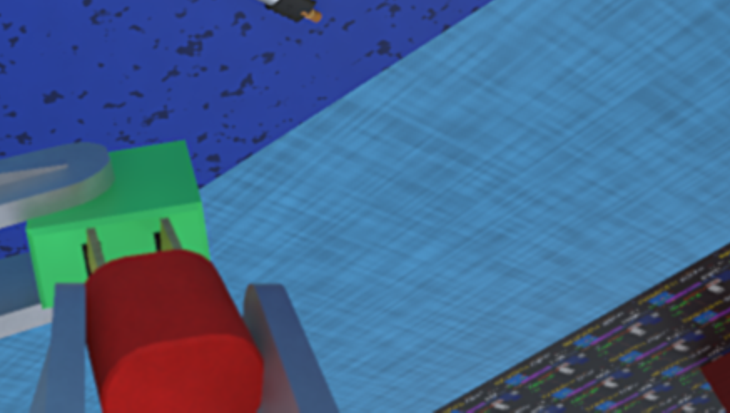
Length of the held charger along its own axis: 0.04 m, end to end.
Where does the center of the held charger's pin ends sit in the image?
[128, 238]
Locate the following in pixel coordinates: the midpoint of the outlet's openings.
[130, 257]
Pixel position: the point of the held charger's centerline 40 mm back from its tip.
[186, 394]
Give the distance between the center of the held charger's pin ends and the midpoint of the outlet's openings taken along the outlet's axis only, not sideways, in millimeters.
3 mm
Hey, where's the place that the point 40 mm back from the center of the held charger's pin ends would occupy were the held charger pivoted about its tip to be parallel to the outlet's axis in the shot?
[142, 389]
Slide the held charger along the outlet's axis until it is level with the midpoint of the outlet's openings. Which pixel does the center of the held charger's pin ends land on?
[127, 229]
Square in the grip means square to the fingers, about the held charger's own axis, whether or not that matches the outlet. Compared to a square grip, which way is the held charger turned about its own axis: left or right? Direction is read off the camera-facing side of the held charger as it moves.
Left
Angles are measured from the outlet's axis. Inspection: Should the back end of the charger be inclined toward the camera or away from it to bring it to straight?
The back end should be inclined 2° toward the camera.
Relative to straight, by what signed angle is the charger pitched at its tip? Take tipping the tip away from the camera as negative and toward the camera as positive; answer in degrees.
+2°
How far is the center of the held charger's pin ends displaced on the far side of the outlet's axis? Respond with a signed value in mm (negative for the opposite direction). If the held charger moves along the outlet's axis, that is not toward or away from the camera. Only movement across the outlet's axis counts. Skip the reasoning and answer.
-5
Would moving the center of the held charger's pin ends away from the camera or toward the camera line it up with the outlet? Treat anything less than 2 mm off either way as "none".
Away
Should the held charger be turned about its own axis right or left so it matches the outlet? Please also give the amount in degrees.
Left, 6°
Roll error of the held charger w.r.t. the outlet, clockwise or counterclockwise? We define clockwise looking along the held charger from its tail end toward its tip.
Clockwise
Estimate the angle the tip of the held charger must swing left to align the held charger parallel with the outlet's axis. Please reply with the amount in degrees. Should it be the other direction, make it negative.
-8
